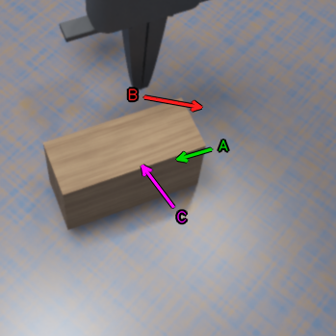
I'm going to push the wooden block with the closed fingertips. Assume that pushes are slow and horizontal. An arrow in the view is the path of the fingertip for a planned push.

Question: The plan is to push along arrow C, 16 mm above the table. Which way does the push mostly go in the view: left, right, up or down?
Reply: up

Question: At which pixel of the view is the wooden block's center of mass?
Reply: (124, 164)

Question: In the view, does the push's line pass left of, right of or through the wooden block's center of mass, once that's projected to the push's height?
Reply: Right of it

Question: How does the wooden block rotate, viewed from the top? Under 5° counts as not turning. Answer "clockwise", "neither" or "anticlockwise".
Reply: anticlockwise
